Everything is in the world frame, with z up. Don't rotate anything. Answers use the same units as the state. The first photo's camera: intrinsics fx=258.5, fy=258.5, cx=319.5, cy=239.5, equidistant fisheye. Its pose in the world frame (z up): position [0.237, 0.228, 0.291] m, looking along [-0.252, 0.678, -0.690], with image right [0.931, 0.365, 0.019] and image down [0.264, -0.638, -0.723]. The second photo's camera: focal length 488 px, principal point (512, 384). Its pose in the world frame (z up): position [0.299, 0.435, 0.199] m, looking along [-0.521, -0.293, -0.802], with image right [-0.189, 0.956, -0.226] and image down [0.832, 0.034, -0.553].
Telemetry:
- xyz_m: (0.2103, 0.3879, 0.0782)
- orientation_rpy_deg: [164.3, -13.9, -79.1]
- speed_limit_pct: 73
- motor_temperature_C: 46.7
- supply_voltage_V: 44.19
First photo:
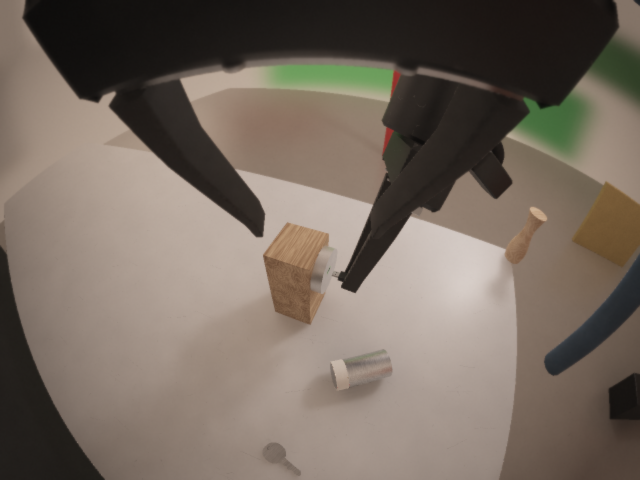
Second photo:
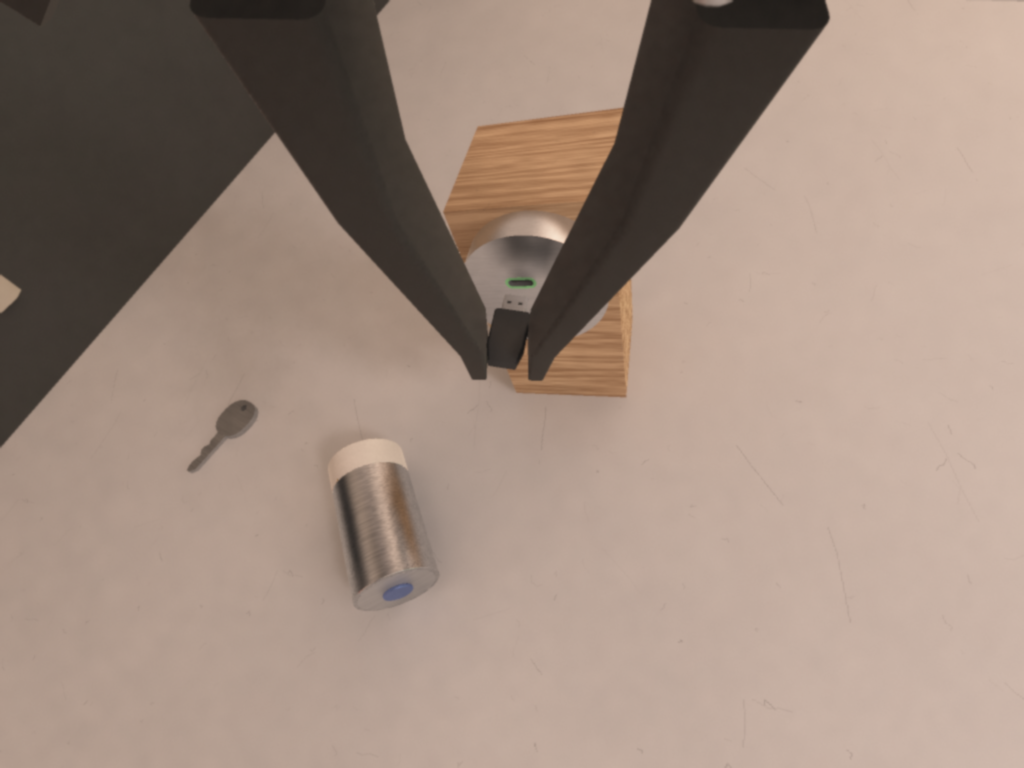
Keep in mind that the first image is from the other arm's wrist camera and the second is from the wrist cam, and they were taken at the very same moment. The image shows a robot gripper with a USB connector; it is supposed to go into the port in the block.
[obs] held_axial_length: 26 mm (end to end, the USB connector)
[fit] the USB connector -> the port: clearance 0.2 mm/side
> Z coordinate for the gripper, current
0.0782
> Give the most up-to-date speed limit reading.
73%
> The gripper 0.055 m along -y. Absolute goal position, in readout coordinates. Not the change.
(0.2103, 0.3329, 0.0782)
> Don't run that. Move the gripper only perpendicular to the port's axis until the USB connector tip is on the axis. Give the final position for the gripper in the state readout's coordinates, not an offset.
(0.2103, 0.3888, 0.0798)
